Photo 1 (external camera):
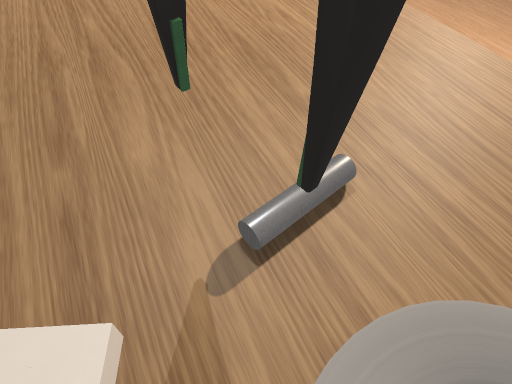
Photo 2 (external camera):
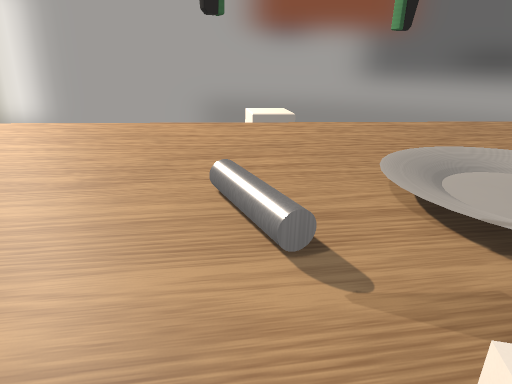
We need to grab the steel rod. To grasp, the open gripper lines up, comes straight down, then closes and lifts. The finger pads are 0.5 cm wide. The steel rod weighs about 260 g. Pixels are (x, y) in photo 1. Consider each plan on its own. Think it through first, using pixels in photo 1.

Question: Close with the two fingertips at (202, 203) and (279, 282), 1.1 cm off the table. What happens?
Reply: Way in: clear.
Between the pads: nothing. They close 0.5 cm to the side of it.
Answer: The fingers miss it, and close on air.

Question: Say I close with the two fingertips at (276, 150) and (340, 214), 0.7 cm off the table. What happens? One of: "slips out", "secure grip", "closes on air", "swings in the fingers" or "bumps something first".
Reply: Way in: clear.
The fingers overlap it by 1.4 cm from their tips.
Width at the pads: 2.2 cm
Once gripped, the pads press on it about 15° from head-on.
Weight: about 260 g
Center of mass: (300, 198), 1.6 cm horizontally from the middle of where it's gripped
The pads can hold that.
Answer: secure grip

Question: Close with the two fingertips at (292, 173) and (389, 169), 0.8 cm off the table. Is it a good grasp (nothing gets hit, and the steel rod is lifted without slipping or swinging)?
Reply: Way in: clear.
The fingers overlap it by 1.3 cm from their tips.
They meet a corner or a slope.
That's too steep for friction to hold.
Answer: No.

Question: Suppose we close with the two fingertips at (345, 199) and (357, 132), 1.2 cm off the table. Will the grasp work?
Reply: Way in: clear.
The fingers overlap it by 0.9 cm from their tips.
They only catch its edge, so the first finger pushes it aside.
Answer: No.

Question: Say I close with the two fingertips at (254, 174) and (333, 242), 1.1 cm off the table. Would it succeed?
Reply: Way in: clear.
The fingers overlap it by 1.1 cm from their tips.
Width at the pads: 2.0 cm
Once gripped, the pads press on it about 5° from head-on.
Weight: about 260 g
Center of mass: (300, 198), 1.0 cm horizontally from the middle of where it's gripped
The pads can hold that.
Answer: Yes.

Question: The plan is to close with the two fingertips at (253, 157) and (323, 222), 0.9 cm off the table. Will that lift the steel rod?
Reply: Way in: clear.
The fingers overlap it by 1.3 cm from their tips.
Width at the pads: 2.0 cm
Once gripped, the pads press on it head-on.
Weight: about 260 g
Center of mass: (300, 198), 0.1 cm horizontally from the middle of where it's gripped
The pads can hold that.
Answer: Yes.
